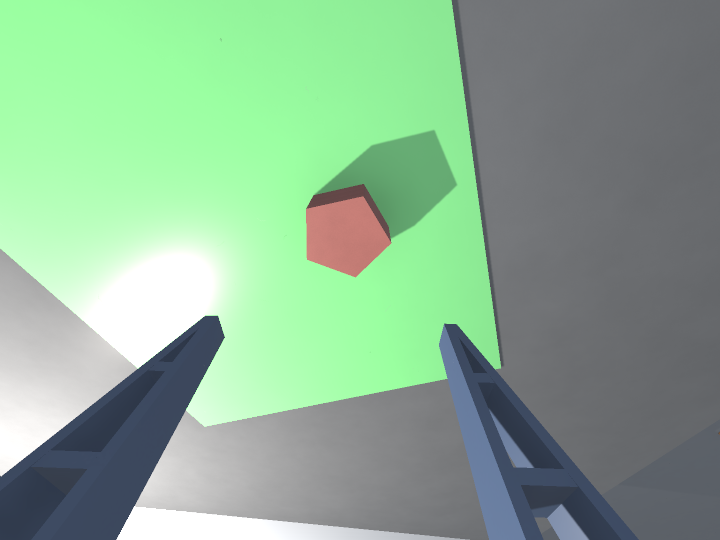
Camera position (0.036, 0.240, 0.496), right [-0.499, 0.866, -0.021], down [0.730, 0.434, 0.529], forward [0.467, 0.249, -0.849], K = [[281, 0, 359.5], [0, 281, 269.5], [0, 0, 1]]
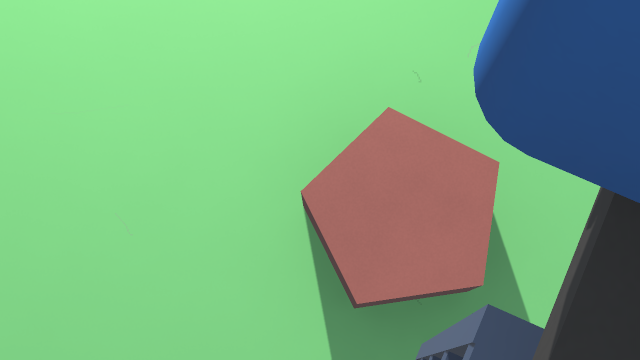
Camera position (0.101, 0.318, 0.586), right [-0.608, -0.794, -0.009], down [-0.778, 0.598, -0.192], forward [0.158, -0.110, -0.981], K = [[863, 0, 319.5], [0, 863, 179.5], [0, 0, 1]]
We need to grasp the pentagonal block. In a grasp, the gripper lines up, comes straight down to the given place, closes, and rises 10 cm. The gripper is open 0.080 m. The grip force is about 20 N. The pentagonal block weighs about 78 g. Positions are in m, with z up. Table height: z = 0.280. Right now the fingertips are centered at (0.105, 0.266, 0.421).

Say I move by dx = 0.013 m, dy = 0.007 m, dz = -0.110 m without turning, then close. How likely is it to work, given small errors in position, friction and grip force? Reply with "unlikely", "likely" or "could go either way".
could go either way

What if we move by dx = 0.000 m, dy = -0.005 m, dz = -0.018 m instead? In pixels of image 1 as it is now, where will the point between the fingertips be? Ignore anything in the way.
(325, 295)

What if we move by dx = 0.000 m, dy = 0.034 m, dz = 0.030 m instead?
(419, 444)

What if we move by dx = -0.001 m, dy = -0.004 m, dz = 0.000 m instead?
(322, 324)

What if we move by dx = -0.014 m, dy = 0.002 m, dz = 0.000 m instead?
(356, 308)
